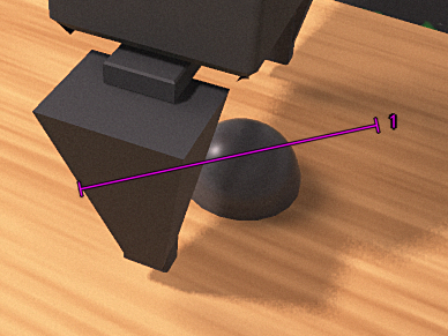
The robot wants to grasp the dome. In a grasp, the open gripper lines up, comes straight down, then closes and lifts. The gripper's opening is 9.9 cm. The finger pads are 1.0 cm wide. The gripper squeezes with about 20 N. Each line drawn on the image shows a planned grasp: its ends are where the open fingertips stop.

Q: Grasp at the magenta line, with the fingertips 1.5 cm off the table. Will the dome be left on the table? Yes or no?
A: Yes
